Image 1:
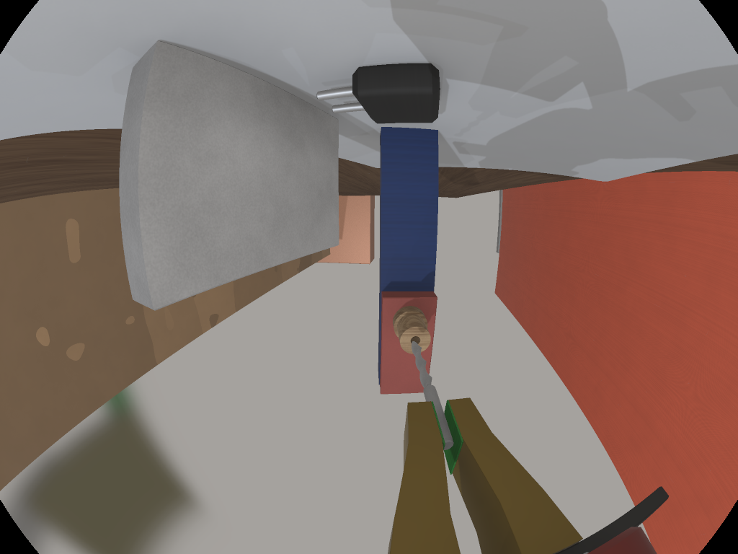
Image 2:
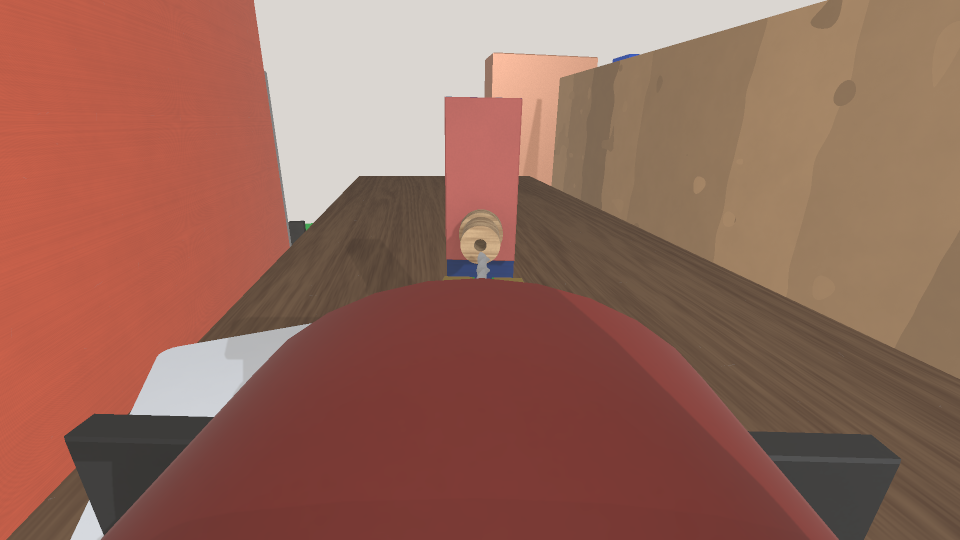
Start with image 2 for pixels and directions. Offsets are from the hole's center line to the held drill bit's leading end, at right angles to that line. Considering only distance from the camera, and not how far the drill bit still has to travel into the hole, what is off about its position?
It is too far from the camera

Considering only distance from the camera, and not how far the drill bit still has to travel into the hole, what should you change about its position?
Move it closer to the camera

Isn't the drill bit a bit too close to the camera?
No

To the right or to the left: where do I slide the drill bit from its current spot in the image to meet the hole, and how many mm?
To the left, 1.8 mm

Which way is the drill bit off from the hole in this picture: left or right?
right
